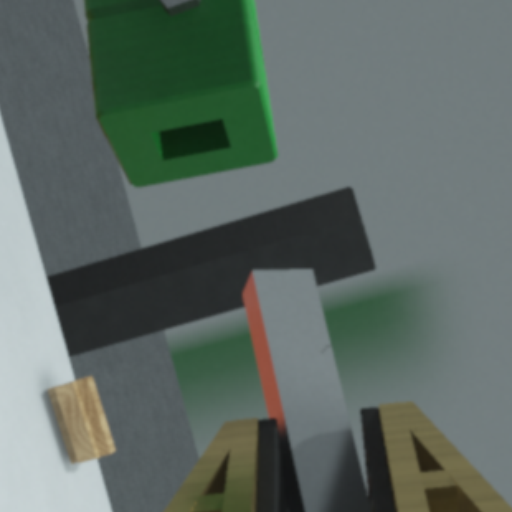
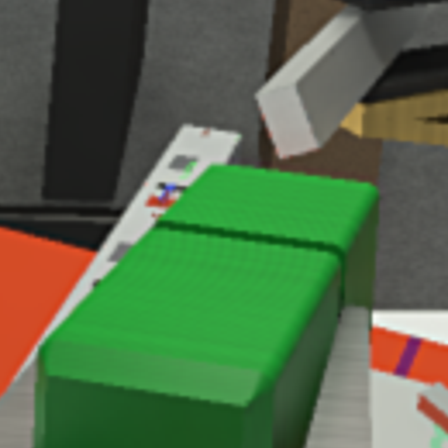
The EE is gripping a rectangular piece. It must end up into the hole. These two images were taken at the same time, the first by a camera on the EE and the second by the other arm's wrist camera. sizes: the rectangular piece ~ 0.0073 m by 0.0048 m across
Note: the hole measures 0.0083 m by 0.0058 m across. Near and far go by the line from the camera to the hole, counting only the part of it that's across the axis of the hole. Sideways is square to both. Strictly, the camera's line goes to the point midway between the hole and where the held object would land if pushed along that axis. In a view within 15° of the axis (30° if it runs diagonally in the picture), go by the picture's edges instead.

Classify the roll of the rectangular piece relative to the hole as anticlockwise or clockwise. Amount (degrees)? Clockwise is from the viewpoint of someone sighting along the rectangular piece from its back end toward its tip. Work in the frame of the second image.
24° clockwise
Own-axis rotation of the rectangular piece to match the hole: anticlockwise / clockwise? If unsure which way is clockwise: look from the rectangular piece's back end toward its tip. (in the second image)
Anticlockwise
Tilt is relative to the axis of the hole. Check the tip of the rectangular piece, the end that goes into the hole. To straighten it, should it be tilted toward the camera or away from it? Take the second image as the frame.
Toward the camera
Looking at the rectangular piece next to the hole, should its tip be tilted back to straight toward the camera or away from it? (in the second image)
Its tip should be tilted back toward the camera.
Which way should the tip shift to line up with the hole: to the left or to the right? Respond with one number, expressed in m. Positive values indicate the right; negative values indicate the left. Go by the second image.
0.0085
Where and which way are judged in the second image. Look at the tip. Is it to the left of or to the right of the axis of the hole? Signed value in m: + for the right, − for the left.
-0.0085
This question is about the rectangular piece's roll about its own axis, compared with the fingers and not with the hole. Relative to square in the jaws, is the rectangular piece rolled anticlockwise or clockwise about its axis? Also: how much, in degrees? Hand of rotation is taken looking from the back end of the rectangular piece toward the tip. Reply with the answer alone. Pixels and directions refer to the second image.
21° clockwise
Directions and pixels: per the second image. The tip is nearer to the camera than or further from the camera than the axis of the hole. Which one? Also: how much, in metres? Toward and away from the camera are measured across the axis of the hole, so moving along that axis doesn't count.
0.0031 m nearer
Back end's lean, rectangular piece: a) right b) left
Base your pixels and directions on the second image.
a
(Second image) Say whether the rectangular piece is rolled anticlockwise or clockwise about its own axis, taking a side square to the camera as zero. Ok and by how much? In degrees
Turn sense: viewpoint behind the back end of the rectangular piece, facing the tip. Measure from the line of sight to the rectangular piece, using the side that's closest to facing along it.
29° anticlockwise
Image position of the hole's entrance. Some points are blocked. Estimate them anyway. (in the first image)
[191, 140]
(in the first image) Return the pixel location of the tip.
[276, 280]
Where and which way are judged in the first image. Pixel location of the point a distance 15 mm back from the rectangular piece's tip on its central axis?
[303, 396]
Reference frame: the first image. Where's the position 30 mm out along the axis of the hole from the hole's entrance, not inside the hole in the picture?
[222, 382]
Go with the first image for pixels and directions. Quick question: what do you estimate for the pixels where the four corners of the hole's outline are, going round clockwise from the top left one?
[150, 132], [222, 118], [231, 147], [162, 160]
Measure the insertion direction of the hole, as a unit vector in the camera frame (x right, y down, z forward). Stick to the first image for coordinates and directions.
[-0.13, -0.96, 0.25]
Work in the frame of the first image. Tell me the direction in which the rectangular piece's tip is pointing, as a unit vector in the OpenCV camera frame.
[-0.20, -0.92, 0.34]
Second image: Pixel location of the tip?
[287, 122]
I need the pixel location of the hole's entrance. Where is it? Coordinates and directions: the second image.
[287, 271]
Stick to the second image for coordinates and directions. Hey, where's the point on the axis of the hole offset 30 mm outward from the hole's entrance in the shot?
[366, 146]
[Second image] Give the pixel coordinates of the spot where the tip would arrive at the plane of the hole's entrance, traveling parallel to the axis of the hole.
[231, 187]
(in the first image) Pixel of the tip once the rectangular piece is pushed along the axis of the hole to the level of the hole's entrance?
[258, 155]
